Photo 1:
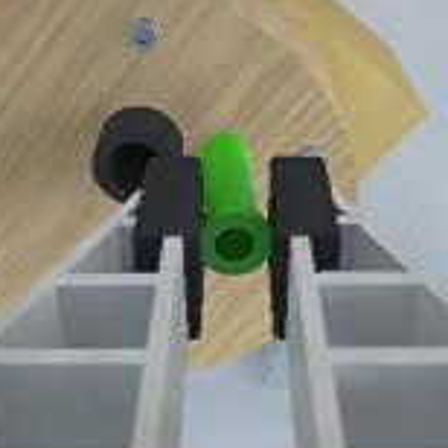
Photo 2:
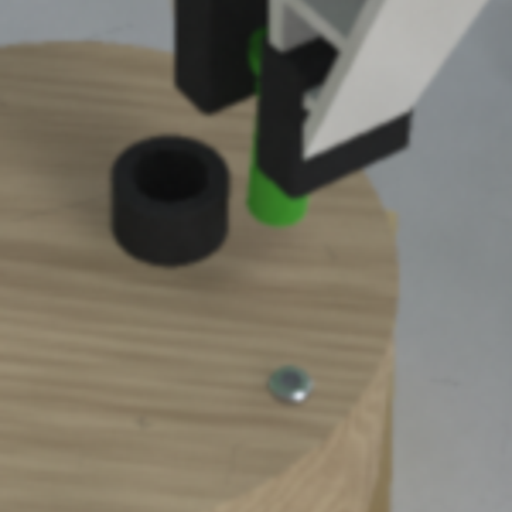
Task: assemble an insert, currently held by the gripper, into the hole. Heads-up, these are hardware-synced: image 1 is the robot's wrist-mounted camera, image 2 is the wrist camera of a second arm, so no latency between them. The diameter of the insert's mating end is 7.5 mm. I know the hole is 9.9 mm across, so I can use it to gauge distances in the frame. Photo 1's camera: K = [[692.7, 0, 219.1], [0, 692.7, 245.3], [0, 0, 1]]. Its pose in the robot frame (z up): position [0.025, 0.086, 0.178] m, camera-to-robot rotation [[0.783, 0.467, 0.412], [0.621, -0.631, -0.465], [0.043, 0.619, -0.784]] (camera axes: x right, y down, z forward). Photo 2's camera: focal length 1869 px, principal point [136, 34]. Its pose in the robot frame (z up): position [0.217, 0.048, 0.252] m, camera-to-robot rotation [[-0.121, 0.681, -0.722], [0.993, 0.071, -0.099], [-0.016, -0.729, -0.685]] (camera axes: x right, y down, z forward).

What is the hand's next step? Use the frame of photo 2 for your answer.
Swing the insert's tail end 2° left and 3° farther from the camera, pivoting on its tip. Move the insert 13.4 mm left and 9.3 mm farther from the camera. Then push it straight in.
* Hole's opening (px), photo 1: [135, 170]
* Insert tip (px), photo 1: [224, 152]
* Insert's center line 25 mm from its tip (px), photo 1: [234, 241]
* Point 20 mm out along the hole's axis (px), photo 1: [120, 236]
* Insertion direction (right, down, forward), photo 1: [0.02, -0.58, 0.81]
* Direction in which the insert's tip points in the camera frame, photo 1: [-0.05, -0.58, 0.81]
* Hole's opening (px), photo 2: [170, 173]
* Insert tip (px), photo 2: [276, 204]
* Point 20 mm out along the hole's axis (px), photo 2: [170, 51]
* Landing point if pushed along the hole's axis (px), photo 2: [275, 228]
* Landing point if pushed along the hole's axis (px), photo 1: [224, 140]
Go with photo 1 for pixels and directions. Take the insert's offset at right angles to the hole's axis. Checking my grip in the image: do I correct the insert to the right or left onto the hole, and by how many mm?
Left, 14.3 mm
